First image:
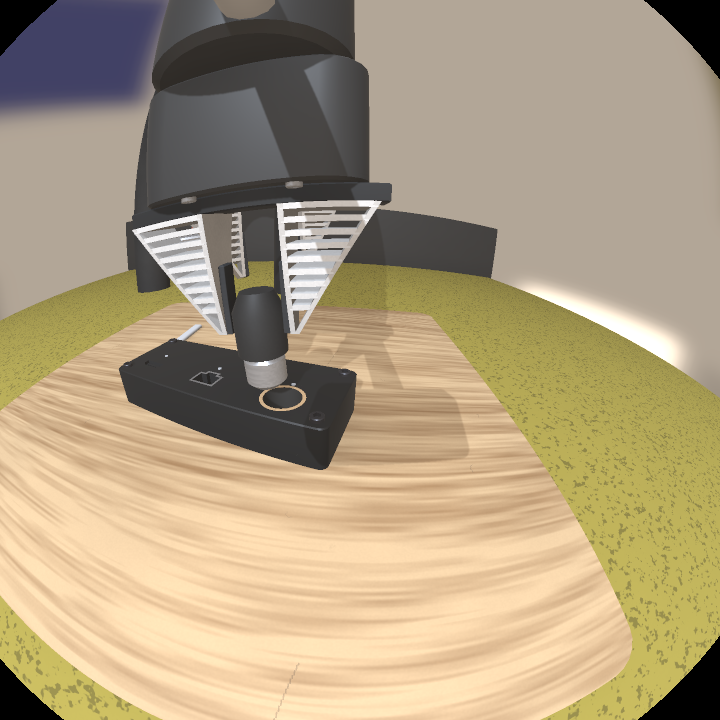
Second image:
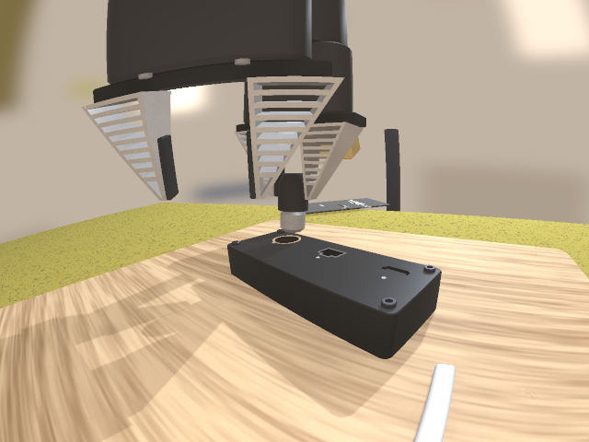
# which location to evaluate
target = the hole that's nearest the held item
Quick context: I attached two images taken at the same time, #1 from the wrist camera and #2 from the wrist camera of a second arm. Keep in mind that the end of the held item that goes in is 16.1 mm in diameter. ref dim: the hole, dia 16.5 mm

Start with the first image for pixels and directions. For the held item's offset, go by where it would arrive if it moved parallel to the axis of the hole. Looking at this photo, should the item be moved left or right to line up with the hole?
It should be moved right.
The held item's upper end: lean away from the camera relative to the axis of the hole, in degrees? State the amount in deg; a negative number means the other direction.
-2
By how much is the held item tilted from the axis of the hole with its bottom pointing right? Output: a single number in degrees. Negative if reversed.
4
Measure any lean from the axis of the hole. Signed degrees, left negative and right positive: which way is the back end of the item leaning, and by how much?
-4°
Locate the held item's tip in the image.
[268, 382]
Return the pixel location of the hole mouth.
[282, 397]
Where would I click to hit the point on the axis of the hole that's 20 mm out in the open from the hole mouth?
[280, 352]
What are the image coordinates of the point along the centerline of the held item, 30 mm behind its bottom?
[258, 309]
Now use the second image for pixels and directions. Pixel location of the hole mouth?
[286, 239]
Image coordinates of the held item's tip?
[292, 230]
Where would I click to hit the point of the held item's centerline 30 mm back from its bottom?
[293, 184]
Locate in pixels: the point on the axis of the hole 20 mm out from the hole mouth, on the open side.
[284, 210]
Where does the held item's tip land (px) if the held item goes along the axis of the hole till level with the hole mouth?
[293, 240]
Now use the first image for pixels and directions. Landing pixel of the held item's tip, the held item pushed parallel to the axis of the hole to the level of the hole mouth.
[269, 396]
